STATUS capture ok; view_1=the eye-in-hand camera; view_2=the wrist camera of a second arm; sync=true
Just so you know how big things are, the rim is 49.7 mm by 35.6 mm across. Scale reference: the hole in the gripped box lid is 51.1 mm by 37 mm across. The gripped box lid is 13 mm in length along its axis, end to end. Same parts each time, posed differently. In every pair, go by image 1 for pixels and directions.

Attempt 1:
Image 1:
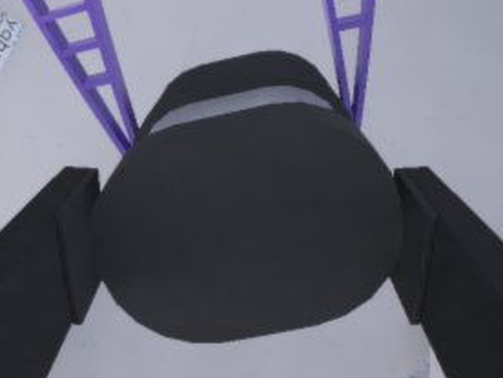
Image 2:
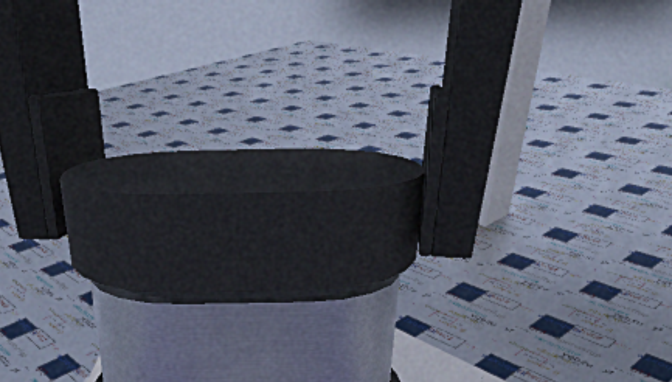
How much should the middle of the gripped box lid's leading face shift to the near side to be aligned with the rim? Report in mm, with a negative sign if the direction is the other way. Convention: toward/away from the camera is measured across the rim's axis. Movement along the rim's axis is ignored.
0.4
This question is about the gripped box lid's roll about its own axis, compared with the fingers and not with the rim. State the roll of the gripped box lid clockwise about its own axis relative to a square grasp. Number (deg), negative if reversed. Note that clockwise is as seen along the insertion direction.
-13
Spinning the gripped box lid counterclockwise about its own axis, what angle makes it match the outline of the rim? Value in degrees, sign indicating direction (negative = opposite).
0
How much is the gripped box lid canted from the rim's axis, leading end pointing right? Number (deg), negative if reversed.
0
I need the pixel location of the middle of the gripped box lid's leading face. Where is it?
(246, 212)
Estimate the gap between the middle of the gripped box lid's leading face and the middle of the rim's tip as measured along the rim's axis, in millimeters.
2.3

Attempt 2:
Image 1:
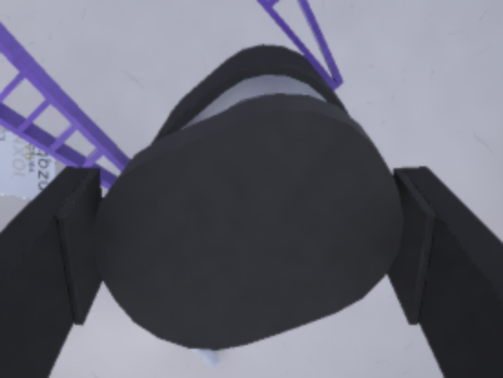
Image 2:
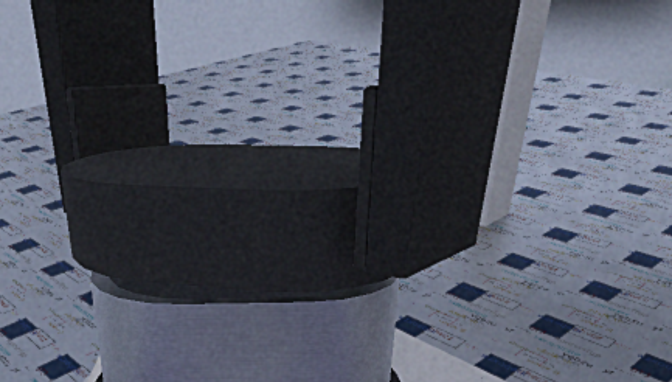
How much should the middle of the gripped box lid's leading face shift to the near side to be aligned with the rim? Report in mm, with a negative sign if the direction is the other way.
-0.3
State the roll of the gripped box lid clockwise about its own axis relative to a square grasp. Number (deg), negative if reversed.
-24
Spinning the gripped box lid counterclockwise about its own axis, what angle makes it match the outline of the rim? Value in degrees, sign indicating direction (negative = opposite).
17
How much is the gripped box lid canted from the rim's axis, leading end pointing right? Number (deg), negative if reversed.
0
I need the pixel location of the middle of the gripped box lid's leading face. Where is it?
(246, 212)
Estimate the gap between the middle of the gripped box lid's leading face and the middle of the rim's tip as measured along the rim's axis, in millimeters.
3.0

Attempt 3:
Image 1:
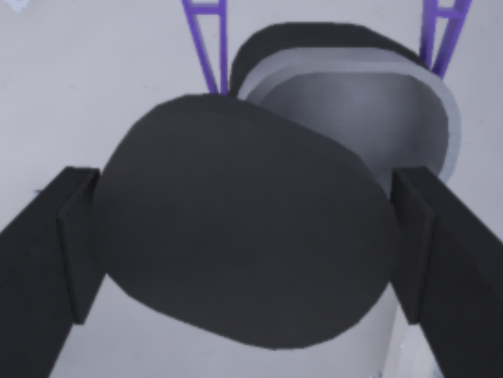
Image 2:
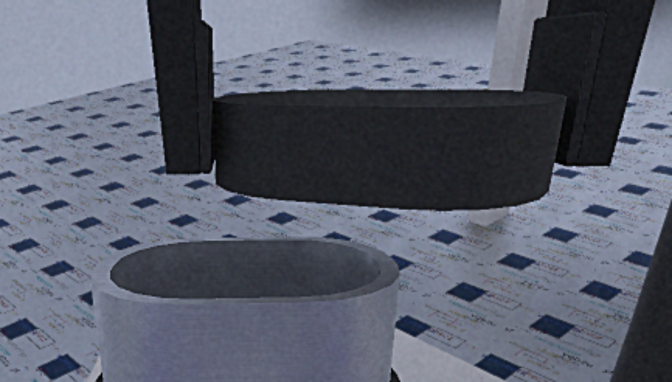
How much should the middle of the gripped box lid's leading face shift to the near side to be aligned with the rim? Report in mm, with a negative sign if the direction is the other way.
3.3
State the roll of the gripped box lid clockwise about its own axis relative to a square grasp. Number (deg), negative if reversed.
25
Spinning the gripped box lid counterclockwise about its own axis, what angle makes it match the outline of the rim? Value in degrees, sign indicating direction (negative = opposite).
25
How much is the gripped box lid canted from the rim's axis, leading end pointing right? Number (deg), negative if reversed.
0
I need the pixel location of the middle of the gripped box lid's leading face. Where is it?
(246, 212)
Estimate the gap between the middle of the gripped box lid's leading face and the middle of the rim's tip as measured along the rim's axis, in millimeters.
11.4

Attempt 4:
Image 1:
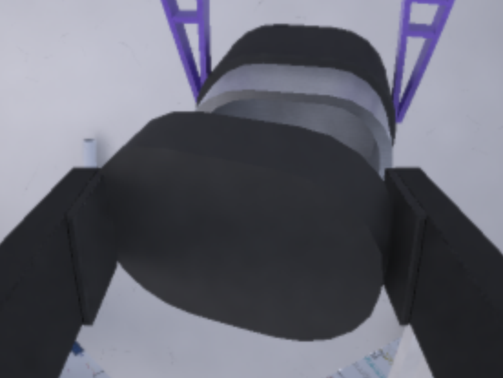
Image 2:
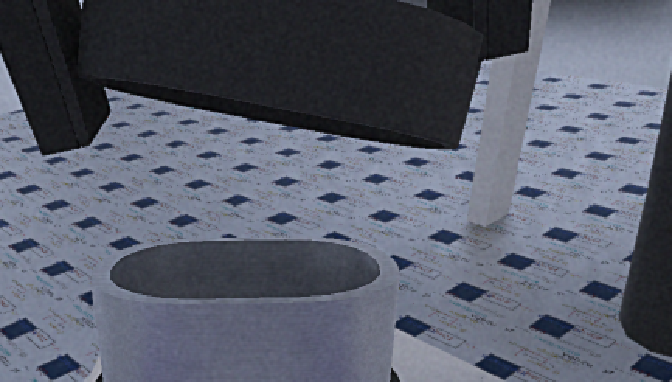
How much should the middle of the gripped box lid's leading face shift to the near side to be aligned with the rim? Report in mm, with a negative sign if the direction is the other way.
-0.9
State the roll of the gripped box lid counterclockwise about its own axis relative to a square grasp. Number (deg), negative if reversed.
3
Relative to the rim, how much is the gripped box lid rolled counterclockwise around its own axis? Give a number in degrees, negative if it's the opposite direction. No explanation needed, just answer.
1
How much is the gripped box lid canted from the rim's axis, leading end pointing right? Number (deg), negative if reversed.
9
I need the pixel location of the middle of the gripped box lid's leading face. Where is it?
(252, 209)
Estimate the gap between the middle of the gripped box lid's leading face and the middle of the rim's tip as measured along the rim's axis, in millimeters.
23.0
